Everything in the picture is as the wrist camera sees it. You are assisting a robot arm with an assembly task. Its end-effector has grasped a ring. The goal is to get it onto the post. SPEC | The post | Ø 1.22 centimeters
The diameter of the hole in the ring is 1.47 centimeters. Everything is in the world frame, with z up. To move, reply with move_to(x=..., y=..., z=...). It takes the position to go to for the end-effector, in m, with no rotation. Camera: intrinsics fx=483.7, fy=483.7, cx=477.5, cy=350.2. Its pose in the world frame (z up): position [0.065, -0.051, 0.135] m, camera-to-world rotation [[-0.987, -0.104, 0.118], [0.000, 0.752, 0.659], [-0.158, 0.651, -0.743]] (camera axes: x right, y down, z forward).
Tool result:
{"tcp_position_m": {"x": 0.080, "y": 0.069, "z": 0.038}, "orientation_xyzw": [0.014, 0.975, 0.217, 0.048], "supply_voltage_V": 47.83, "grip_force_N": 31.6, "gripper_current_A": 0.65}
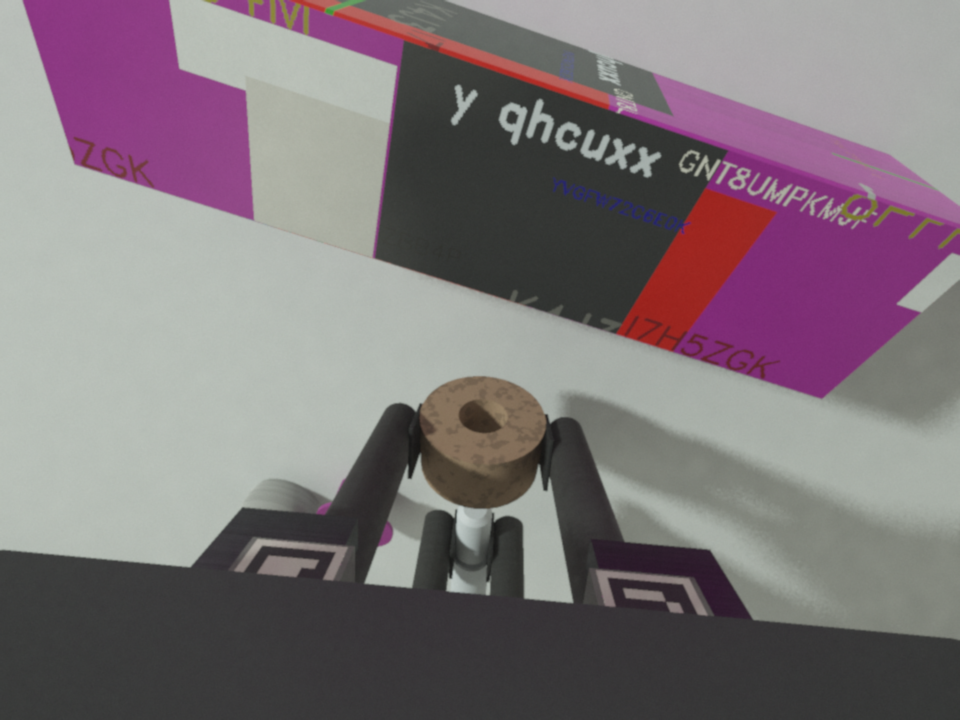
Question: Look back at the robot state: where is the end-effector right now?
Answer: {"x": 0.080, "y": 0.069, "z": 0.038}
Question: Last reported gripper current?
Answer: 0.65 A
